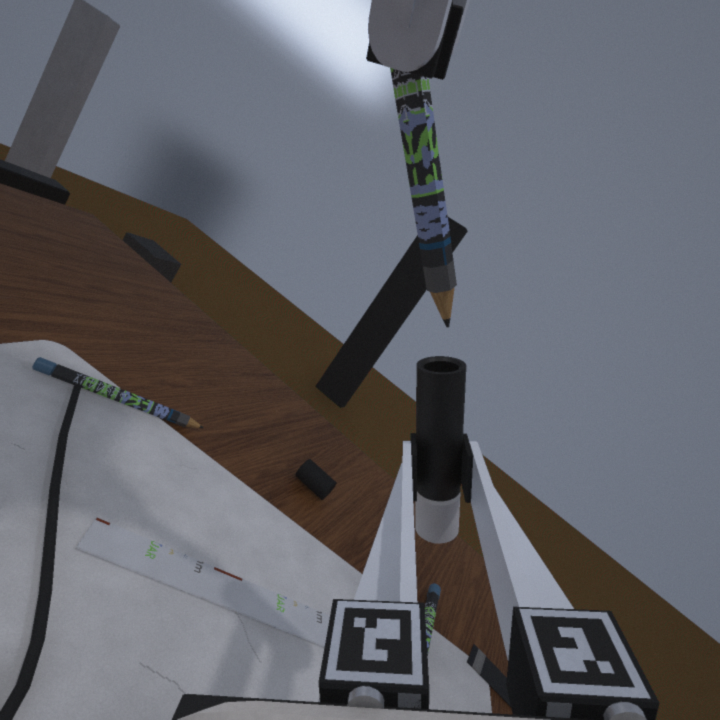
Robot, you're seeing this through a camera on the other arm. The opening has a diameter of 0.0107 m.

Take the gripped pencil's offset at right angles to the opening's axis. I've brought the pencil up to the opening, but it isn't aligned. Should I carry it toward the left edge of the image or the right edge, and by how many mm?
The left edge, 2 mm
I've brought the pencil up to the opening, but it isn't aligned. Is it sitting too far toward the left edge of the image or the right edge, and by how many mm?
The right edge, 2 mm
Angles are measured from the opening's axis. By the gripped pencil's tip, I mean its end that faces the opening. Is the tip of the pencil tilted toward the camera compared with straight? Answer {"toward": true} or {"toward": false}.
{"toward": false}
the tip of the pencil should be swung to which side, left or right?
left
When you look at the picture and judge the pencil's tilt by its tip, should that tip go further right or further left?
The tip should go further left.
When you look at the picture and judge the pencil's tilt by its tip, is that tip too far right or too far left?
The tip is too far right.
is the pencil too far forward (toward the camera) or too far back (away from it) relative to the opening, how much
too far back, 3 mm
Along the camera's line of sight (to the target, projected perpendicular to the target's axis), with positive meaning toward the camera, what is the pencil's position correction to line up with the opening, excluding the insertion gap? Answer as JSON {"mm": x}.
{"mm": 3}
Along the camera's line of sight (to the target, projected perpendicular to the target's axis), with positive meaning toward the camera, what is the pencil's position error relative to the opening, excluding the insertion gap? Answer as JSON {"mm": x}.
{"mm": -3}
